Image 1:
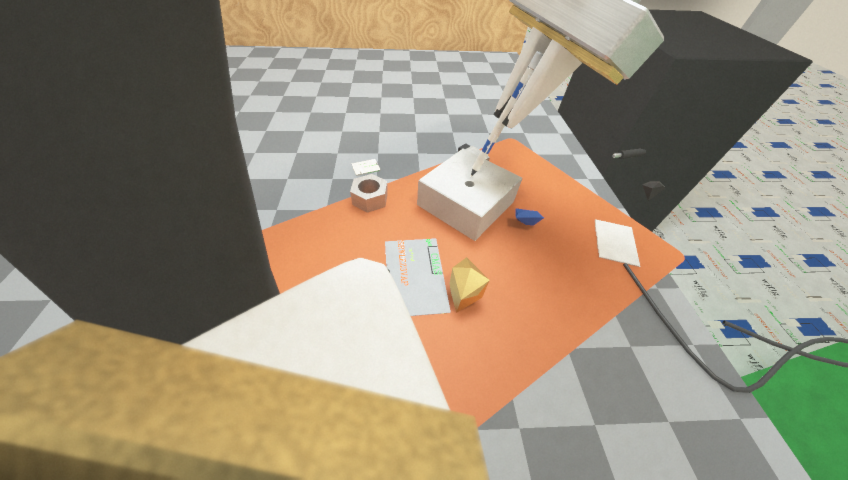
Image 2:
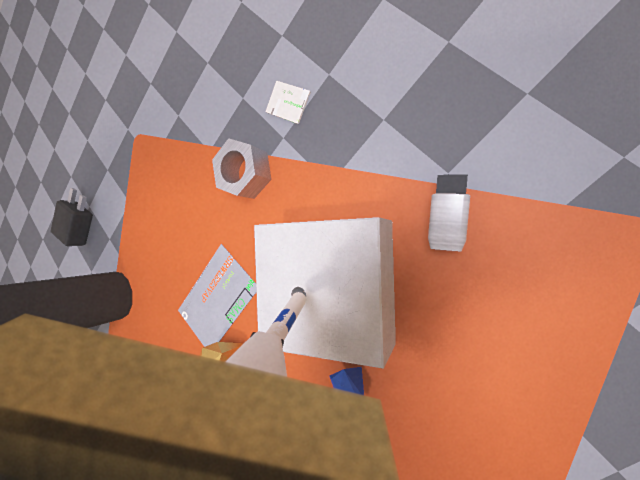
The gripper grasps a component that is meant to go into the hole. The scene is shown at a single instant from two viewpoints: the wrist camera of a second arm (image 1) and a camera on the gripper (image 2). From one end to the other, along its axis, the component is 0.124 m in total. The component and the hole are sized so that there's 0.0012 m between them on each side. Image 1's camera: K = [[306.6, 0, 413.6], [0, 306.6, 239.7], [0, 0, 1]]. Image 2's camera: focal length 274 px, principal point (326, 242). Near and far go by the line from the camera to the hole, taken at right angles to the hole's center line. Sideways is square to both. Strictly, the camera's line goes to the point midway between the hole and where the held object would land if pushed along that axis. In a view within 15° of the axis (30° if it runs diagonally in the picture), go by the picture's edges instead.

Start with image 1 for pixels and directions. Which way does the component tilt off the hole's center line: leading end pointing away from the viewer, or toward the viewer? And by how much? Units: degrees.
Toward, 8.6°

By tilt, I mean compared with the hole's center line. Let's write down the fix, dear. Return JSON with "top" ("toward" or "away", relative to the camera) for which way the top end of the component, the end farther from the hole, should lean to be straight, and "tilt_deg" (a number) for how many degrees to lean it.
{"top": "toward", "tilt_deg": 8.6}

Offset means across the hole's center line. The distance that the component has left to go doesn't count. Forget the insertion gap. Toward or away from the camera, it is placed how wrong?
Too far away from the camera

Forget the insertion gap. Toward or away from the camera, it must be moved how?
Toward the camera

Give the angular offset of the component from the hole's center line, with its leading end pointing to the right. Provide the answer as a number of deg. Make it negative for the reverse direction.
-15.6

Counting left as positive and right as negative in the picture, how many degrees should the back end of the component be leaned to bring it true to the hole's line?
15.6°
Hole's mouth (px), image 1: (469, 183)
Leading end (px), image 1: (470, 177)
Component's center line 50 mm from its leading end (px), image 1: (494, 135)
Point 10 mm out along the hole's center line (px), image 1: (471, 176)
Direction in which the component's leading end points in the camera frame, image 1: [-0.33, 0.66, 0.67]
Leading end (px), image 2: (303, 291)
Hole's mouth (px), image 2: (298, 295)
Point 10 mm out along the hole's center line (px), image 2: (289, 298)
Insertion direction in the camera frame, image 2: [0.41, -0.03, 0.91]
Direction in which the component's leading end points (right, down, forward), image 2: [0.16, -0.20, 0.97]
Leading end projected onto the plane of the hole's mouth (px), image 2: (307, 290)
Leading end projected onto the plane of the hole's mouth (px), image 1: (470, 179)
